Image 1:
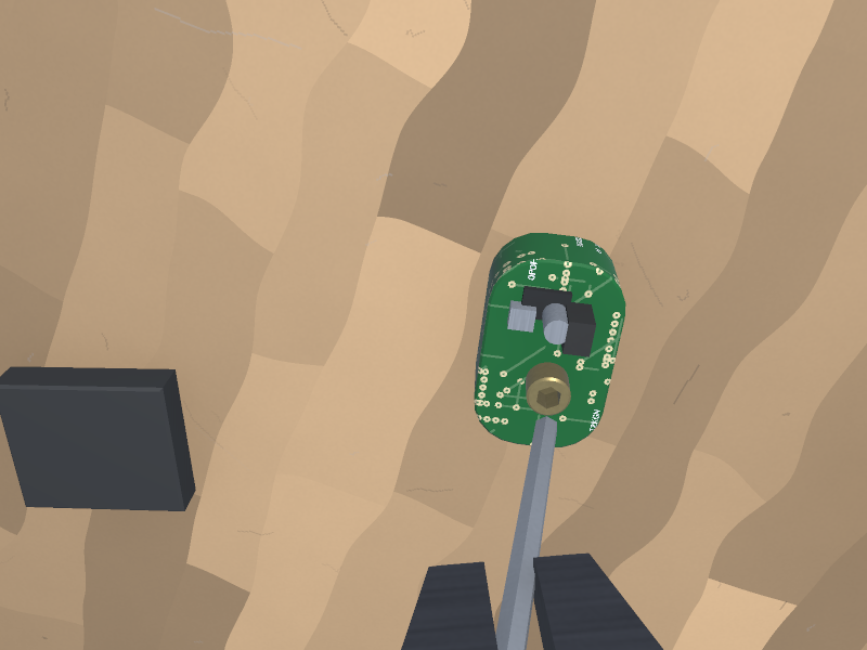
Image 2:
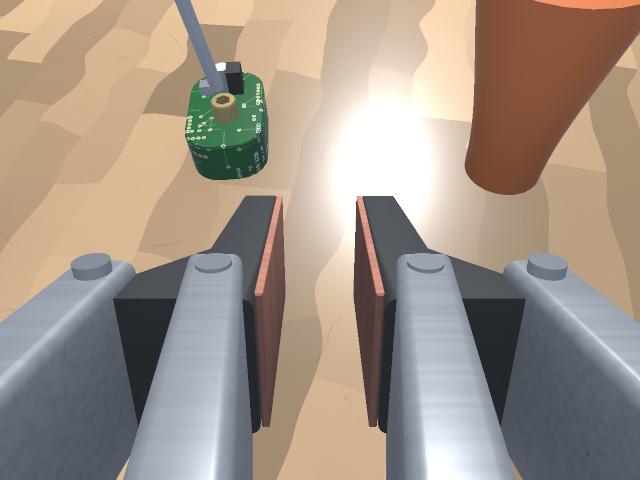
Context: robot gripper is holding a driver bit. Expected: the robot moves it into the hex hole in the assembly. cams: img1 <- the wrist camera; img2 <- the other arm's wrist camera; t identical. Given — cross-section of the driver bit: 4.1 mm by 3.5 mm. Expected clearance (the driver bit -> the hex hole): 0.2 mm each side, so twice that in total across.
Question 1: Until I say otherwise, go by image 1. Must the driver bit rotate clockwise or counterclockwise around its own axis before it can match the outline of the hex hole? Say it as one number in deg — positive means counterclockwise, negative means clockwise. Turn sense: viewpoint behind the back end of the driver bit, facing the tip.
-9
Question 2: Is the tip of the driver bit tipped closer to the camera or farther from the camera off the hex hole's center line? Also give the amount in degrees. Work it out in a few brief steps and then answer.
If it were straight, the driver bit would be seen about 33° from end-on
It's seen about 29° from end-on
Its back end leans 33 - 29 = 4° closer to the camera, so its tip points farther from the camera
Final answer: farther, 4 degrees
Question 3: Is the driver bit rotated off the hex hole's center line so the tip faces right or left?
right
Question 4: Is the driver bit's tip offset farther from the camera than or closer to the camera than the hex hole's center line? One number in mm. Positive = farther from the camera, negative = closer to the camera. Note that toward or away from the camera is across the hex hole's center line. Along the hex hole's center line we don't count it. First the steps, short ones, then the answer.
Image 1: tip at (546, 425), hex hole at (548, 397)
Image 2: tip at (217, 89), hex hole at (222, 99)
Let g be the gap along the axis, d the offset away from image 1's camera, and s the offset to the right in image 1
s ≈ -0.8 mm
In image 1 it looks 4.8 mm out along the axis: 0.51 g + 0.86 d = 4.8
In image 2 it looks 3.1 mm out along the axis: 0.81 g - 0.59 d + 0.03 s = 3.1
Solving: g = 5.5 mm, d = 2.3 mm
Final answer: +2.3
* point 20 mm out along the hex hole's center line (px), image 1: (555, 463)
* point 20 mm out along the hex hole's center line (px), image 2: (208, 39)
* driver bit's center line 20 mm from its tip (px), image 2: (192, 24)
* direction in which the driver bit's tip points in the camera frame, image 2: [0.18, 0.63, 0.75]
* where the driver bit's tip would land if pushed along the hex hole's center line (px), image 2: (221, 104)
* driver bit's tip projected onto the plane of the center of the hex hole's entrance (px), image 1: (545, 409)
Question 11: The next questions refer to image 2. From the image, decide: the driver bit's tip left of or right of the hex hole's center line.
left
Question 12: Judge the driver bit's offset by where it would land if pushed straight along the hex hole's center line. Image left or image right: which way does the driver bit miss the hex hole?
Image left
